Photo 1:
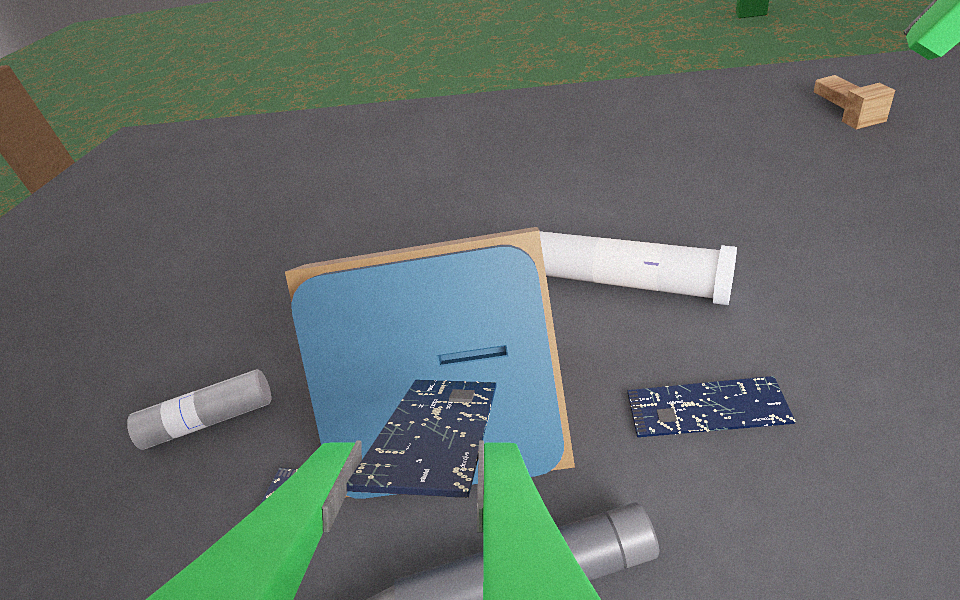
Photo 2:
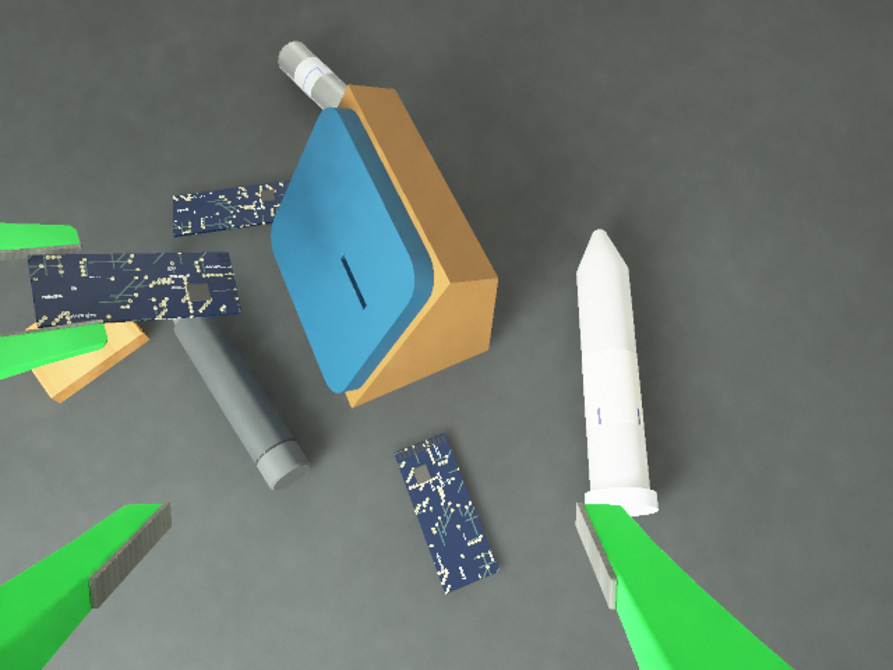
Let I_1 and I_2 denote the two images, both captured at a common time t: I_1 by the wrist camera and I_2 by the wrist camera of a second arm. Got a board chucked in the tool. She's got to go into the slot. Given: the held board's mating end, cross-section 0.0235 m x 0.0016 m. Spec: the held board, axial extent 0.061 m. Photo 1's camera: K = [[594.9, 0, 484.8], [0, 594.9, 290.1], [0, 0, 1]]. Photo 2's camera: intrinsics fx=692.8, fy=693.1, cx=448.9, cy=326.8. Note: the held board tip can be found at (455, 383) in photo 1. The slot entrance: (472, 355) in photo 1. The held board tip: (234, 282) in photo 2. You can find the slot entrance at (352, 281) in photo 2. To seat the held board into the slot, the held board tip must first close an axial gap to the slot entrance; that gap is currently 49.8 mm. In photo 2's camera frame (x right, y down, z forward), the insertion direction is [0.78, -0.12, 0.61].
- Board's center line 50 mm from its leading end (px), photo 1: (418, 464)
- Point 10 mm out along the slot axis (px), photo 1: (470, 363)
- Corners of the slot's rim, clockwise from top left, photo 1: (438, 356), (505, 346), (506, 355), (439, 365)
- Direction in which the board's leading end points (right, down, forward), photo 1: [0.10, -0.18, 0.98]
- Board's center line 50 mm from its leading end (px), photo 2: (73, 289)
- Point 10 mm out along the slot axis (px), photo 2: (330, 283)
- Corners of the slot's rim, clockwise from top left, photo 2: (342, 253), (365, 305), (362, 310), (339, 259)
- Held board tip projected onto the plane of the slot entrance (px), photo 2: (357, 272)
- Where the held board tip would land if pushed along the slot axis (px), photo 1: (469, 339)

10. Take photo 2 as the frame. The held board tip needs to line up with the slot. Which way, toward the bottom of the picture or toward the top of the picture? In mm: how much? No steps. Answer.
Down, 3.6 mm

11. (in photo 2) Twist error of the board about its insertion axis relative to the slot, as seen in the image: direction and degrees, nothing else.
clockwise 9°

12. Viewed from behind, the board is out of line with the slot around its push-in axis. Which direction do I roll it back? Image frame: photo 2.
Counterclockwise

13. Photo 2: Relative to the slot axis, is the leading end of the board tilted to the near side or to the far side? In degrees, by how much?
Near side, 2°

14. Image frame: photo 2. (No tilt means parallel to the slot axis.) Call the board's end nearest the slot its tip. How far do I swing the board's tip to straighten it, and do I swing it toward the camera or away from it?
2°, away from the camera

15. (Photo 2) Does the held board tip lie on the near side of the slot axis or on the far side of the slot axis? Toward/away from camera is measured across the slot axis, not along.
Near side

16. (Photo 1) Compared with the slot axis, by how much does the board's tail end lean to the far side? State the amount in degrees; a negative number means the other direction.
1
